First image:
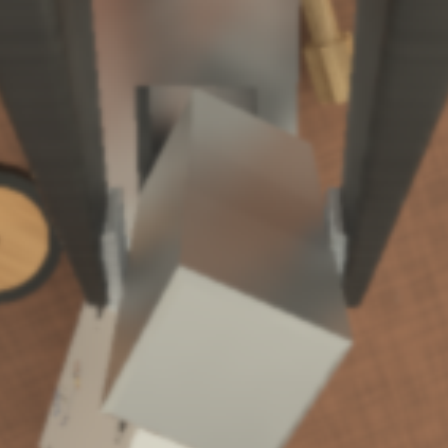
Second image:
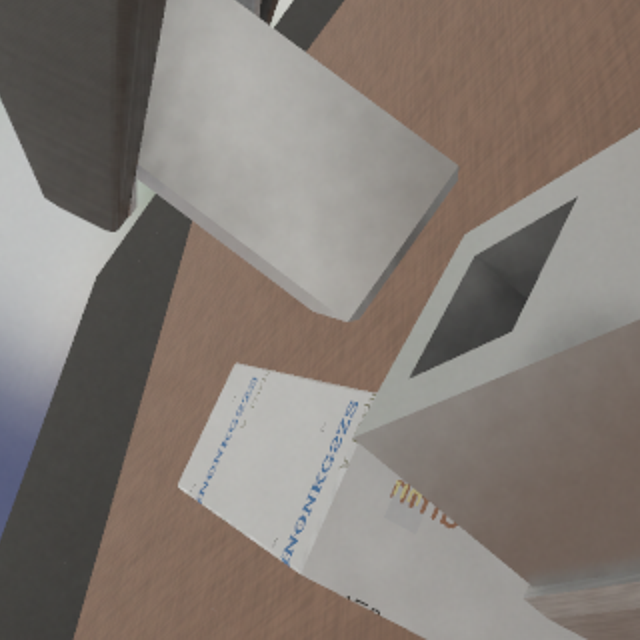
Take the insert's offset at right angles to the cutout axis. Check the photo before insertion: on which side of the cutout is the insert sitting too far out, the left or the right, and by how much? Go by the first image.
The right, 5.4 mm
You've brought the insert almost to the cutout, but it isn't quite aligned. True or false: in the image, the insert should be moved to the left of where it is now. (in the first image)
True
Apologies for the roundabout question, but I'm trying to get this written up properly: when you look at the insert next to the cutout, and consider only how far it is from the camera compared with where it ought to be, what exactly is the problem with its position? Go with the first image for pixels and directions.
It's too close to the camera
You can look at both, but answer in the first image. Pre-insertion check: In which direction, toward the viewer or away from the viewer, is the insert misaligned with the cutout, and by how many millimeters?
Toward the viewer, 1.0 mm
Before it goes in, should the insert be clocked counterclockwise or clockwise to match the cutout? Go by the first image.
counterclockwise
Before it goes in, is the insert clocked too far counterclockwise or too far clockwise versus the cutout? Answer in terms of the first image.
clockwise
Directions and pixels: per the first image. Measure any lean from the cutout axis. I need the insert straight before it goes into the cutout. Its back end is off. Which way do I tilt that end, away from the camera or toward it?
Toward the camera.
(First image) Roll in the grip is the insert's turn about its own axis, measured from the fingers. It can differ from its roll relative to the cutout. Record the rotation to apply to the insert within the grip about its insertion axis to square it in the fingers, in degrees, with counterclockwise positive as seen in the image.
+26.8°
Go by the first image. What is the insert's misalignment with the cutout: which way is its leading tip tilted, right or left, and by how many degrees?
Left, 1.6 degrees
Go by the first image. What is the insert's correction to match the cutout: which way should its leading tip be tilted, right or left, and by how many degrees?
Right, 1.6 degrees
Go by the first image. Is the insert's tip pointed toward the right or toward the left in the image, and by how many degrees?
Toward the left, 1.6°
